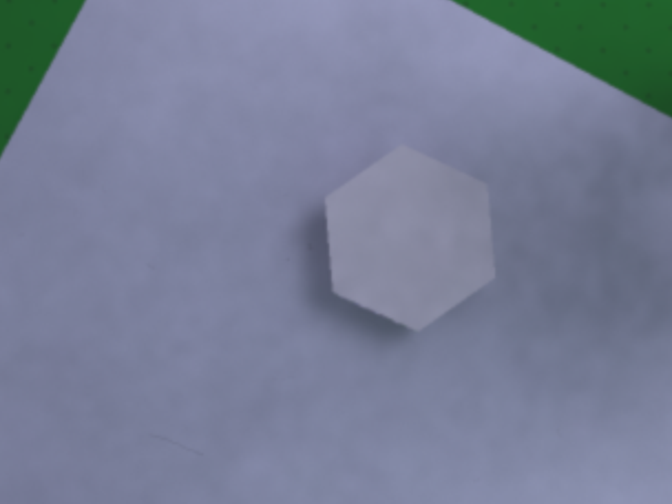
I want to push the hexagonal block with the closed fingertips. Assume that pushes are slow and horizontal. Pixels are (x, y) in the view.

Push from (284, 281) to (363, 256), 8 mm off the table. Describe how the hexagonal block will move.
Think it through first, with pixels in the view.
In the view, it goes mostly right.
The center of mass is at (408, 240).
The push's line passes through the center of mass.
Pushing right, through the center of mass, slides it with almost no turn.
Answer: It slides along with almost no turn.
